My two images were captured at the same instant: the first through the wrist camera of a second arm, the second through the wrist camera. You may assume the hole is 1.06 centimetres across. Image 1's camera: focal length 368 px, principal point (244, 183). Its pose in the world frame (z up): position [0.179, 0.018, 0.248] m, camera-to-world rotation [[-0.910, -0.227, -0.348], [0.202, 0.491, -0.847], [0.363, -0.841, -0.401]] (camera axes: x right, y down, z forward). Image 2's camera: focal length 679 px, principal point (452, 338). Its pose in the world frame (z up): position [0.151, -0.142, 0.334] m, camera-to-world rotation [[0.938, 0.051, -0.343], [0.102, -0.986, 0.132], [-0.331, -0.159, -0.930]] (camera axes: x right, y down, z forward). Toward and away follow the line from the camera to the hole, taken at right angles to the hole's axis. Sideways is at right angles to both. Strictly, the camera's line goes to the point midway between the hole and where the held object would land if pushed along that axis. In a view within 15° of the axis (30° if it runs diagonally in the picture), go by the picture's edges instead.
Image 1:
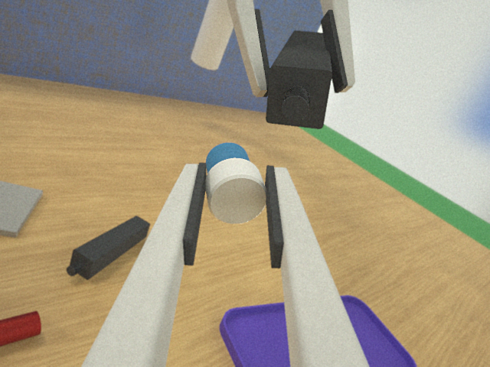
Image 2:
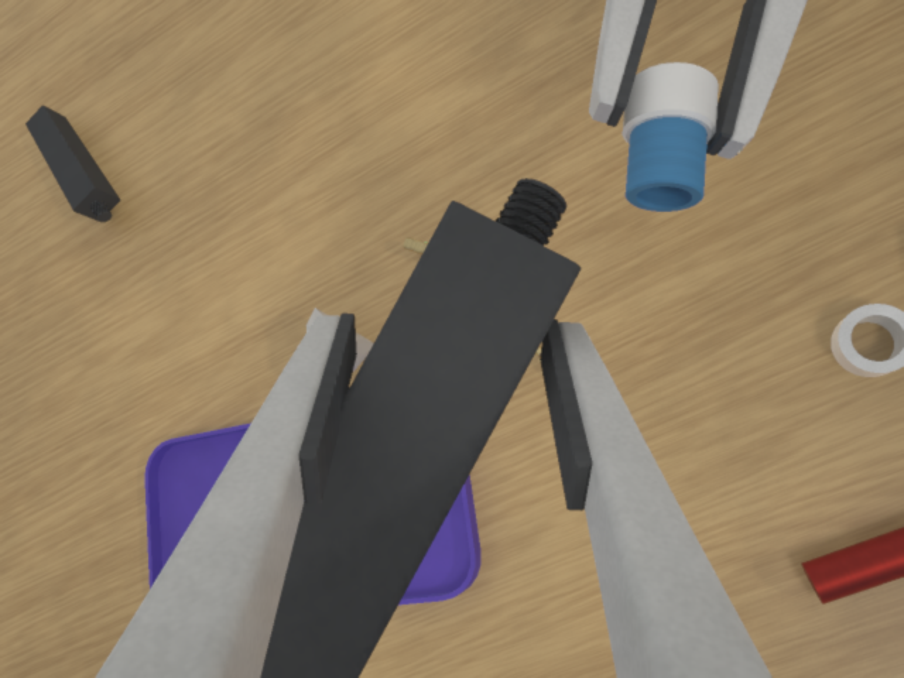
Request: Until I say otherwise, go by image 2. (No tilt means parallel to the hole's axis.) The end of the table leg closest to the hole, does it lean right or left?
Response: It leans right.
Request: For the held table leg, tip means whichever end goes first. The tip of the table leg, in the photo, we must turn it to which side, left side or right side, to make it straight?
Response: left
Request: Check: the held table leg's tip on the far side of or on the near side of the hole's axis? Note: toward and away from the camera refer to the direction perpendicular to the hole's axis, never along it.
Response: near side
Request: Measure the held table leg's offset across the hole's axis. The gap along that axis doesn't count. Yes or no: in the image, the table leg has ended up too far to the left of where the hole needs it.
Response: Yes
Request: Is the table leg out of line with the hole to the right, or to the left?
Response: left
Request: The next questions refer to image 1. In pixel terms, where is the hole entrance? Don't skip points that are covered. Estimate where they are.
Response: (227, 161)
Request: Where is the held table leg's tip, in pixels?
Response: (294, 109)
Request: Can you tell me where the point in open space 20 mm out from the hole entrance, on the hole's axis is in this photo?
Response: (219, 135)
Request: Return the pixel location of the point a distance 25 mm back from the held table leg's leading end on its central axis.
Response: (299, 88)
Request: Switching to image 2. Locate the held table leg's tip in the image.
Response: (542, 194)
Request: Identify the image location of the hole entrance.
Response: (663, 198)
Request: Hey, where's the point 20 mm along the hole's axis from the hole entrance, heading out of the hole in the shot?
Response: (657, 296)
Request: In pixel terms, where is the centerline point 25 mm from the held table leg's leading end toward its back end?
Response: (473, 319)
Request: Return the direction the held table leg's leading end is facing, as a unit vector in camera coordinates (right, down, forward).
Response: [0.47, -0.87, 0.15]
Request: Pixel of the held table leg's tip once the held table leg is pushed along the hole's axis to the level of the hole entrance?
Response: (547, 147)
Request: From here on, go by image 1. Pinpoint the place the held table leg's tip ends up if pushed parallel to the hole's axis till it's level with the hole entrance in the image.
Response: (302, 118)
